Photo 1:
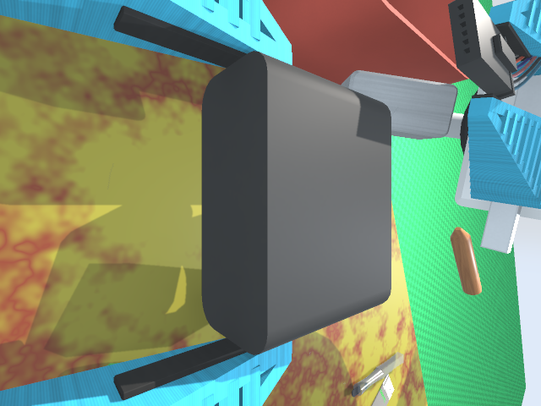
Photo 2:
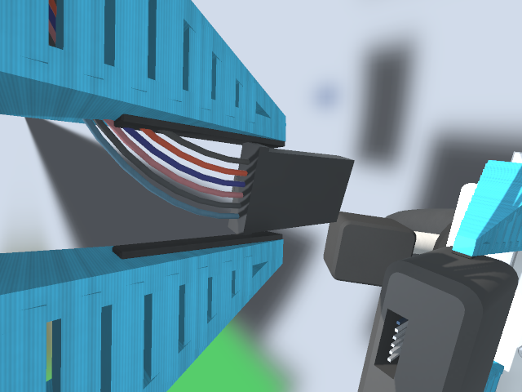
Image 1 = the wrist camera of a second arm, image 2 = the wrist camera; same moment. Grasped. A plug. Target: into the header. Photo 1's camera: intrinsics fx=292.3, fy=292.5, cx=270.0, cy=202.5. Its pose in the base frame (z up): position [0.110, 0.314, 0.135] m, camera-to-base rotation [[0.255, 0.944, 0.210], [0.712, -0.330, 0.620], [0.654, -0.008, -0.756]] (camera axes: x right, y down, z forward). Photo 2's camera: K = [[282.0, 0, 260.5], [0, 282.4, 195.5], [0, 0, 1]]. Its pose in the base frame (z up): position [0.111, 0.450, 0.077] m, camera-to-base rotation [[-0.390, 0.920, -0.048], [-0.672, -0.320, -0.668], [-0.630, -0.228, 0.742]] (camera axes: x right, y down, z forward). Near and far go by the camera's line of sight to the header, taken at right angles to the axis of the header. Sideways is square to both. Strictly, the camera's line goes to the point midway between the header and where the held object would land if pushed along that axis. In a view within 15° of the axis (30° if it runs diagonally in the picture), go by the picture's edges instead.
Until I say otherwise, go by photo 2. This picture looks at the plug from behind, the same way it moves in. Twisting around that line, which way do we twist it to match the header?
Counterclockwise.
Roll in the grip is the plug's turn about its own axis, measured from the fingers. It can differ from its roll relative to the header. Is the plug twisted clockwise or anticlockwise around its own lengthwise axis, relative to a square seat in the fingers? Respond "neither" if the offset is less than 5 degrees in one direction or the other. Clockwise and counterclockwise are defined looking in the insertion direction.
Clockwise
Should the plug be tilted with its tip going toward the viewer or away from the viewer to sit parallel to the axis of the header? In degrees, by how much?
Away, 1 degree
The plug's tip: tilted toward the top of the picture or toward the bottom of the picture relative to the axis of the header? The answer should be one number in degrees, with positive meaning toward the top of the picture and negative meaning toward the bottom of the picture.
+1
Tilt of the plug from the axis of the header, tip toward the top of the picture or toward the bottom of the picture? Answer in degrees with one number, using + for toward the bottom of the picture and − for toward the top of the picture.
-1
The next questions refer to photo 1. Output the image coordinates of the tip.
(463, 29)
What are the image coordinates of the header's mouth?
(371, 190)
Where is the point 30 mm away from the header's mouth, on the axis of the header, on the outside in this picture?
(427, 193)
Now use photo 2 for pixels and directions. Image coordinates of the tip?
(338, 189)
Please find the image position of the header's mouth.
(390, 343)
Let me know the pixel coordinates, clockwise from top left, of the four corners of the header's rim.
(387, 308), (408, 320), (393, 379), (374, 365)
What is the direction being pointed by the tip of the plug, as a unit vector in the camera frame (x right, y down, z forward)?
[0.78, -0.02, 0.62]
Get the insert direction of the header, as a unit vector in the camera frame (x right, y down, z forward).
[0.78, 0.00, 0.63]
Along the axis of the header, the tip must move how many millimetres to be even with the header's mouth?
10 mm
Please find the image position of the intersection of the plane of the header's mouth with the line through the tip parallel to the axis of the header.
(362, 189)
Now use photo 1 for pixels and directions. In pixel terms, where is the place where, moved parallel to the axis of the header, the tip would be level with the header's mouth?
(444, 9)
